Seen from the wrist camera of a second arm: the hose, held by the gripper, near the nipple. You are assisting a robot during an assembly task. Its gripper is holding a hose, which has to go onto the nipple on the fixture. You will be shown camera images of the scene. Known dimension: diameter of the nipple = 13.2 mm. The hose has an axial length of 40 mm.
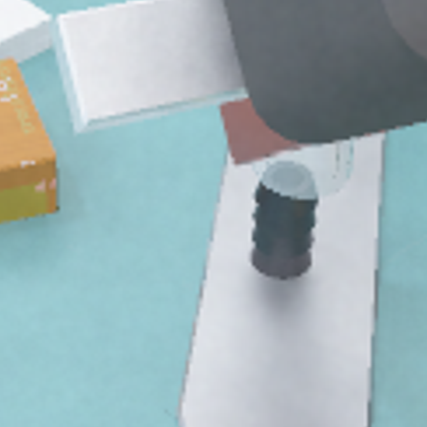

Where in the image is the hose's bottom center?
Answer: (302, 168)
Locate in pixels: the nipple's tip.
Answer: (288, 177)
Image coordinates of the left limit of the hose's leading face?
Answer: (253, 164)
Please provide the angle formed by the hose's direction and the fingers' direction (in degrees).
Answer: 43°
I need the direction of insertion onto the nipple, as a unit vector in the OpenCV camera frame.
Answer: [-0.04, 0.77, 0.64]
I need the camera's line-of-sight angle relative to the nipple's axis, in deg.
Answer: 51°
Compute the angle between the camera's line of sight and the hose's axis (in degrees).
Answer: 51°
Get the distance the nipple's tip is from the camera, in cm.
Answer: 29.2 cm
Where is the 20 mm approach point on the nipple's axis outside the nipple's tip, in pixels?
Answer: (295, 97)
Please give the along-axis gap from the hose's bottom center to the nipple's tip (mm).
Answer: 9.2 mm
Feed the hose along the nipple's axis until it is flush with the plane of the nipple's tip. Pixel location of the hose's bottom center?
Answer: (298, 204)
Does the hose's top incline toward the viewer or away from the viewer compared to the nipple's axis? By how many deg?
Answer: 0°
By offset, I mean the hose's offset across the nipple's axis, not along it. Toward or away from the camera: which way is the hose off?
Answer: Toward the camera
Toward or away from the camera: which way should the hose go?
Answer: Away from the camera
